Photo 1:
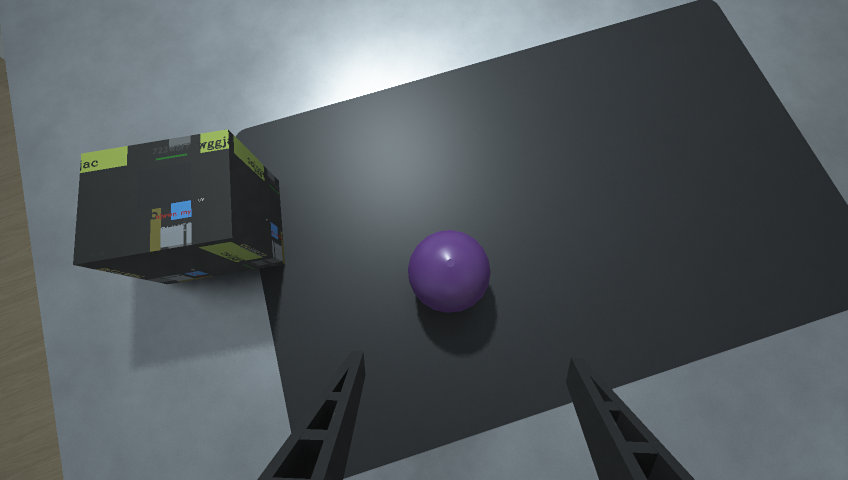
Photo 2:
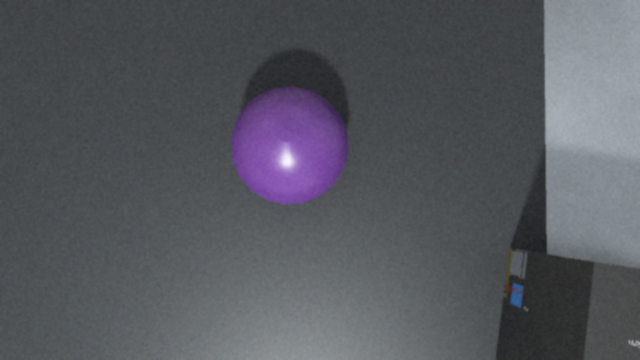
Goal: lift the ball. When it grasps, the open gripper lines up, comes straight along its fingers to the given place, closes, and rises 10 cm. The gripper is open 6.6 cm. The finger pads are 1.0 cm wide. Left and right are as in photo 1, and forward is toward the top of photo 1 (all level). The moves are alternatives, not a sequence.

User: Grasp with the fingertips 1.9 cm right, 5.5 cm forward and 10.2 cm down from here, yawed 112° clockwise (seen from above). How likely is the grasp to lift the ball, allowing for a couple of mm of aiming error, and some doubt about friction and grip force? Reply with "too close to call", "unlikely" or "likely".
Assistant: unlikely

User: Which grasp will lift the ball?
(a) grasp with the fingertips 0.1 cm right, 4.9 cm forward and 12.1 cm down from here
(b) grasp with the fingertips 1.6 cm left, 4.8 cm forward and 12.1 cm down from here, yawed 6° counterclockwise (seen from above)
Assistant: (a)

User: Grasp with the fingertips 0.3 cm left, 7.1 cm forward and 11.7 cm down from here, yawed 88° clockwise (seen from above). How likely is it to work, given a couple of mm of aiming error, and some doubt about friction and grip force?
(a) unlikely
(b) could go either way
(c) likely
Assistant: a

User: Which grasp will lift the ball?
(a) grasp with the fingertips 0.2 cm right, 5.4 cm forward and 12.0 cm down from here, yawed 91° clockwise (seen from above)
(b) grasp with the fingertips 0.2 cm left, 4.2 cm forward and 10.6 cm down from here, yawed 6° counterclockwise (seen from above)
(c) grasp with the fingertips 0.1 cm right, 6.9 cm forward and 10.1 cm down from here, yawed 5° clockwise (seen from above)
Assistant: (a)

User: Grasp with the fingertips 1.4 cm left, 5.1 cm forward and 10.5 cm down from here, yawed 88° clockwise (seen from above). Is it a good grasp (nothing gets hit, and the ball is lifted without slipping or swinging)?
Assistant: No

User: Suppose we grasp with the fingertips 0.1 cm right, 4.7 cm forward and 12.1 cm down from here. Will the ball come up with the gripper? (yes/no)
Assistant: yes

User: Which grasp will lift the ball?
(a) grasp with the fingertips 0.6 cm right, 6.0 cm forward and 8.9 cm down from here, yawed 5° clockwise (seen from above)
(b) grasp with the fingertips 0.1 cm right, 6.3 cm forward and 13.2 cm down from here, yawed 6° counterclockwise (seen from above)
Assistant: (b)

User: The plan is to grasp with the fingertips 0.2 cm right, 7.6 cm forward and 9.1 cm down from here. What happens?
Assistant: The fingers miss it, and close on air.

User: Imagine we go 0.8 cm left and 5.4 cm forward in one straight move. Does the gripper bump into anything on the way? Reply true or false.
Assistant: false
